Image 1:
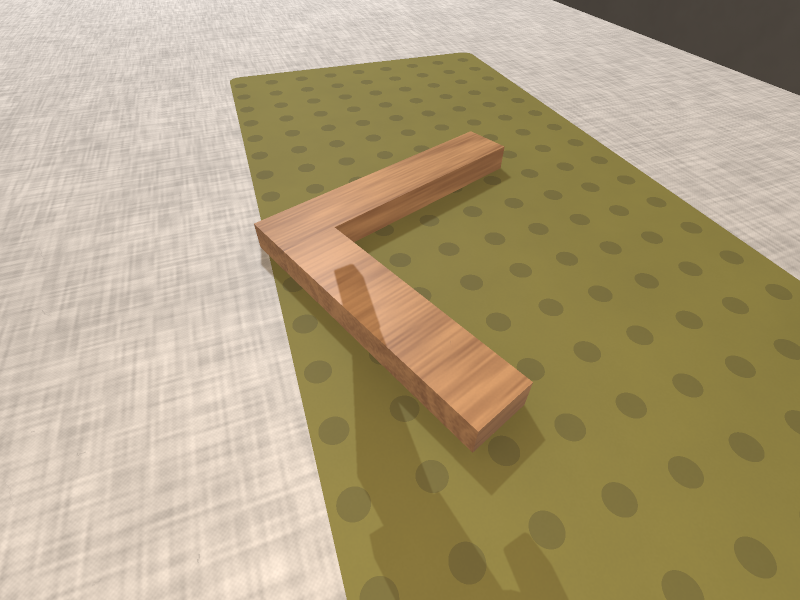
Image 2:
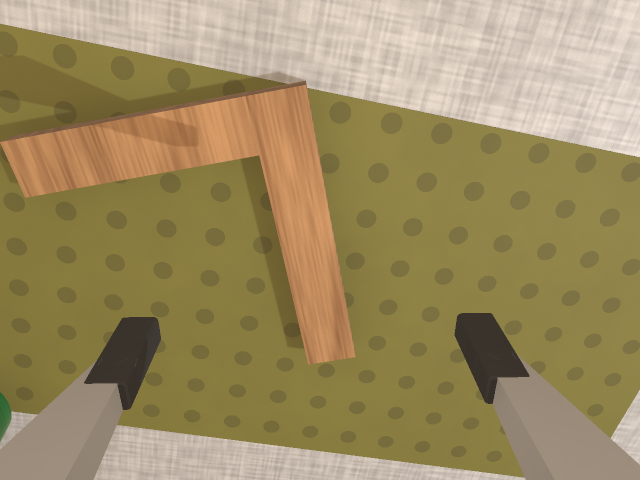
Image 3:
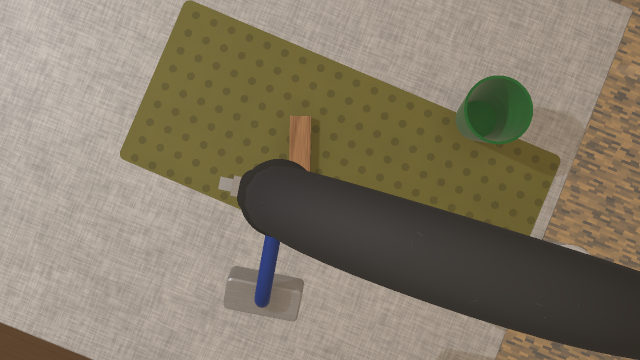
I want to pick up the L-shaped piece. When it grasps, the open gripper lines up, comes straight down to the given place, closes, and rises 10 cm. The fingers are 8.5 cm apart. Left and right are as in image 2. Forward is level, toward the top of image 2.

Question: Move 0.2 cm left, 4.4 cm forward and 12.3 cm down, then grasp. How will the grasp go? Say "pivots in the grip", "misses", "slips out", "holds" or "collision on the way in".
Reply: collision on the way in
